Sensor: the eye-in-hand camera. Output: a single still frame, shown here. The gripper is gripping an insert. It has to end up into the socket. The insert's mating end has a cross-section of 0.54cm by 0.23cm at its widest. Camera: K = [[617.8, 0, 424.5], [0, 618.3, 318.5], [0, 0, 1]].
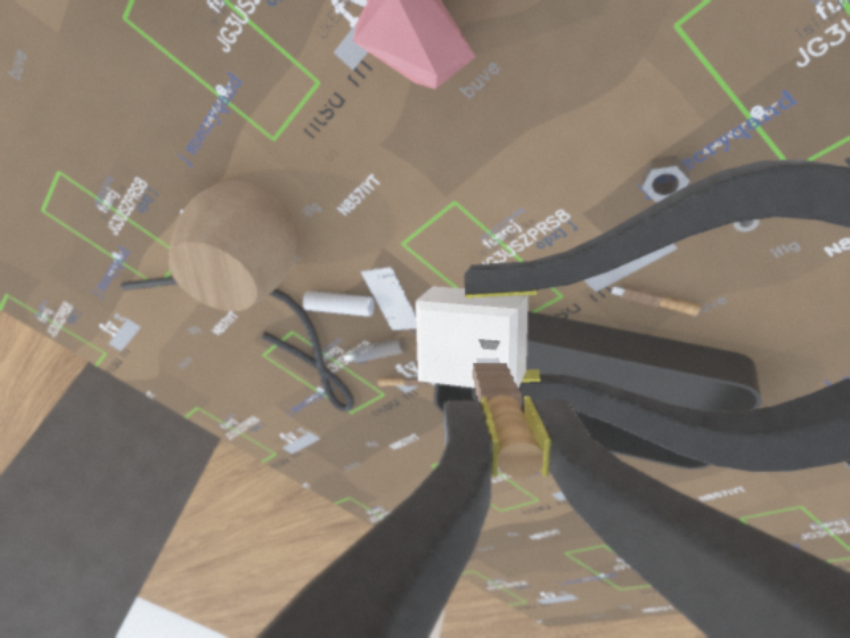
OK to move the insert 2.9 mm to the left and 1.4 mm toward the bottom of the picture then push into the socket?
No. Swing the insert's rear end 19.5° to the left and 6.2° toward the bottom of the picture, pivoting on its tip. Then make that move, and guide it straight in.
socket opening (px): (489, 344)
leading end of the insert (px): (487, 362)
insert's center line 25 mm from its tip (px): (500, 400)
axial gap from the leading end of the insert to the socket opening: 14.3 mm
